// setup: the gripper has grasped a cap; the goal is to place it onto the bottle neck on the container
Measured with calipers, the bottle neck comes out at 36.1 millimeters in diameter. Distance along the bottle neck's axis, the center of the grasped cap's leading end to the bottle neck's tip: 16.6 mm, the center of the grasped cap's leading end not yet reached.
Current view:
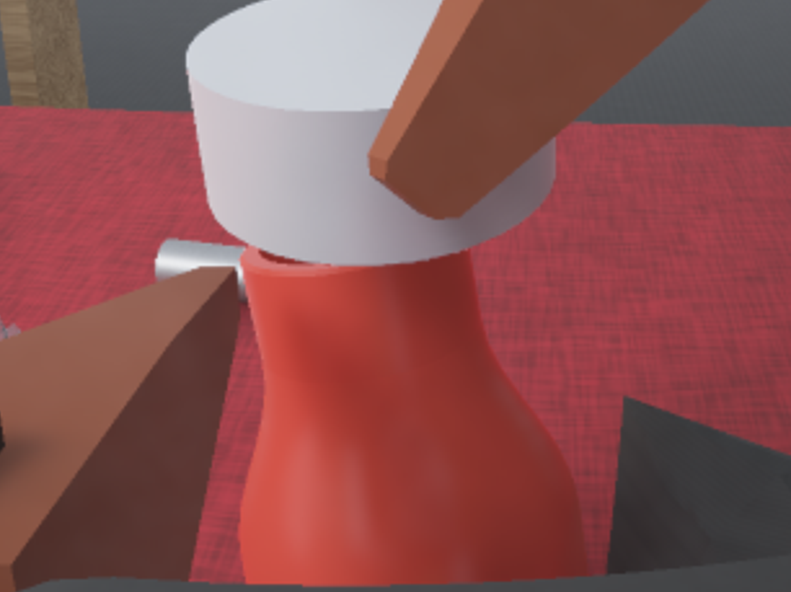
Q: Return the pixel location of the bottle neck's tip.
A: (350, 233)
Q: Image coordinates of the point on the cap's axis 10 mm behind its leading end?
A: (374, 95)
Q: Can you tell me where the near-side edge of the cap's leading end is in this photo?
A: (397, 265)
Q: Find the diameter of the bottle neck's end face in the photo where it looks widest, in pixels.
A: 220 px
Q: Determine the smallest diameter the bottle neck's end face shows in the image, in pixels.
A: 55 px
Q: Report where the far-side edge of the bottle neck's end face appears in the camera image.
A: (347, 208)
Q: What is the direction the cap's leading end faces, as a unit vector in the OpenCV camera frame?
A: [0.09, 0.93, 0.37]
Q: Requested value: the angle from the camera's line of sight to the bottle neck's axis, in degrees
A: 75 degrees
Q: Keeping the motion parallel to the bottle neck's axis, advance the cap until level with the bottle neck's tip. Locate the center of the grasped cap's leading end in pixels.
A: (405, 303)
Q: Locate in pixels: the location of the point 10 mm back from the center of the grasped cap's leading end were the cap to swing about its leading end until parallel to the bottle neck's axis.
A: (365, 90)
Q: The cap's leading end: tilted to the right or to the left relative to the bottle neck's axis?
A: left
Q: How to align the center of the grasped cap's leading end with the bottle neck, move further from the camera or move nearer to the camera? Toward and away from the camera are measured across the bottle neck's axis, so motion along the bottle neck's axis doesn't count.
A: further
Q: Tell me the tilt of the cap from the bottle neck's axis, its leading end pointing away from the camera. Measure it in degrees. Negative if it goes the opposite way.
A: +16
